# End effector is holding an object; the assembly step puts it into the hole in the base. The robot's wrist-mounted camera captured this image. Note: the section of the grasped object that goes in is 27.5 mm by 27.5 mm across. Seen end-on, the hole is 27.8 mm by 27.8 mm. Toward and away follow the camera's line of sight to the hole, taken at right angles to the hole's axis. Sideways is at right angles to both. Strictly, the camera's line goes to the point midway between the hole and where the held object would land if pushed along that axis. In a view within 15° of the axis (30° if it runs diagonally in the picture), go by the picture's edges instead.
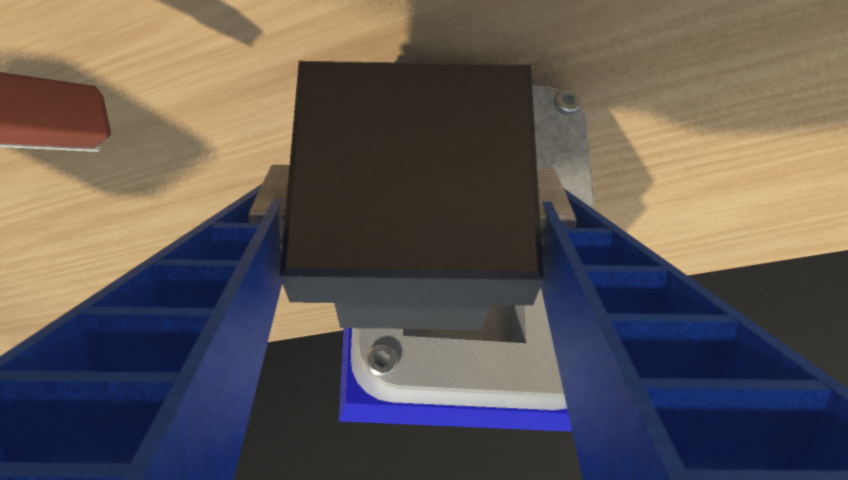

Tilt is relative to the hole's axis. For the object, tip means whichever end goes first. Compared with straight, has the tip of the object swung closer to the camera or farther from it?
farther
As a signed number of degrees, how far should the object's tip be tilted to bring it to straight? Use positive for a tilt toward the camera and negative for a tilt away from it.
+4°
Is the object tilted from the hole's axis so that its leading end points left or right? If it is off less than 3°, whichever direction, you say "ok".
right
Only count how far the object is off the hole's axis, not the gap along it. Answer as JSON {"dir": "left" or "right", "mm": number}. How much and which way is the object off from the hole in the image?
{"dir": "left", "mm": 11.7}
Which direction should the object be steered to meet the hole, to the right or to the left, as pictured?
It should be steered to the right.
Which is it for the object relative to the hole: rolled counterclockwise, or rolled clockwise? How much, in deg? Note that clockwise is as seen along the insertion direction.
0°
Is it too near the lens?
Yes
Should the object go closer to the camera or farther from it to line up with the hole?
Farther
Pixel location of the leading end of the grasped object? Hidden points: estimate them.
(412, 263)
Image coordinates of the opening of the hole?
(464, 281)
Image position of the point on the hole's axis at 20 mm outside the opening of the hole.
(485, 245)
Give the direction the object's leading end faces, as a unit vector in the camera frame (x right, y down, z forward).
[-0.02, 0.42, 0.91]
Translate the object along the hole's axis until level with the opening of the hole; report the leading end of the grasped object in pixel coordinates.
(398, 296)
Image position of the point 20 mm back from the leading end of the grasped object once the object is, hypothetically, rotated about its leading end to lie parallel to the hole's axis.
(430, 220)
